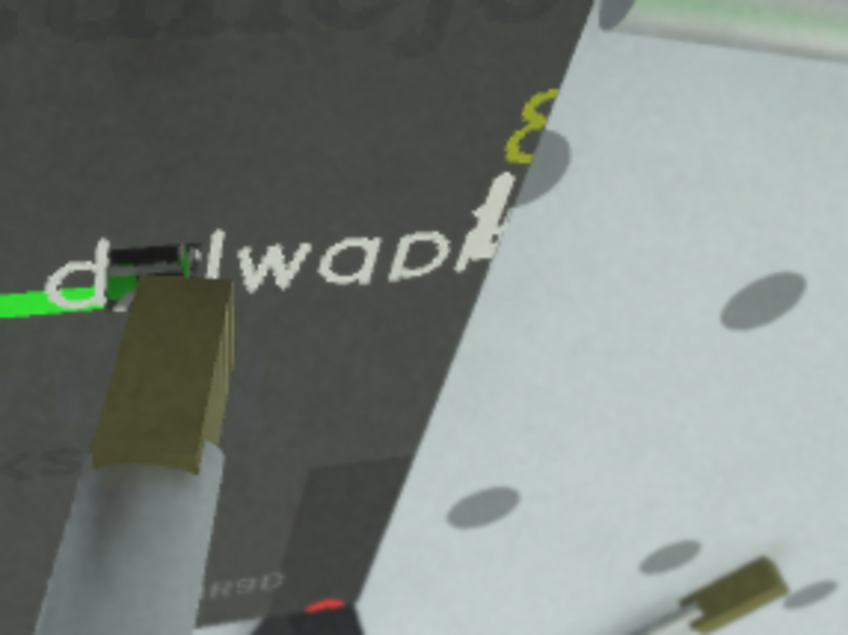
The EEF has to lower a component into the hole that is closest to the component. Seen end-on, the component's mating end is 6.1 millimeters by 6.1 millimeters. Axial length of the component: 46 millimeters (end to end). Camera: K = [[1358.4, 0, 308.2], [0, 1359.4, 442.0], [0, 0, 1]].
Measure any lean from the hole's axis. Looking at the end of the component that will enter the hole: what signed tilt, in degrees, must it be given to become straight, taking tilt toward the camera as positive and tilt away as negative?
16°

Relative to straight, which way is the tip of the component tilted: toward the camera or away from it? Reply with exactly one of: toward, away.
away
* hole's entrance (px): (151, 278)
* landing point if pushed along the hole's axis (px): (156, 191)
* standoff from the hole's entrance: 11.3 mm
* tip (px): (189, 311)
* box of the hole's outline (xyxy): [106, 245, 198, 311]

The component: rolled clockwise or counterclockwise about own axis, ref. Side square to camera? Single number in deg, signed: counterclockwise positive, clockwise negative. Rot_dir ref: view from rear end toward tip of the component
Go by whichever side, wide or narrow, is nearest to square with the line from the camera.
+14
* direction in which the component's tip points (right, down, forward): [0.08, -0.68, 0.73]
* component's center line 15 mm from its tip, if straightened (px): (240, 498)

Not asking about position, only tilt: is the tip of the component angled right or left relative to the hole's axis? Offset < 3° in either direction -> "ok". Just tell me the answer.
right

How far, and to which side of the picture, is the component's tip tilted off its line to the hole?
18° to the right

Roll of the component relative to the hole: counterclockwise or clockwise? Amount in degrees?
8° counterclockwise

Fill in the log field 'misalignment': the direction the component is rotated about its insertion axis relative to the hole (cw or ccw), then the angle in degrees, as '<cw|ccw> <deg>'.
ccw 8

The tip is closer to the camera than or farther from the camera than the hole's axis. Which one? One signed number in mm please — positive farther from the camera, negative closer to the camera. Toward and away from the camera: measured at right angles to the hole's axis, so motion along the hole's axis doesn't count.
-9.1
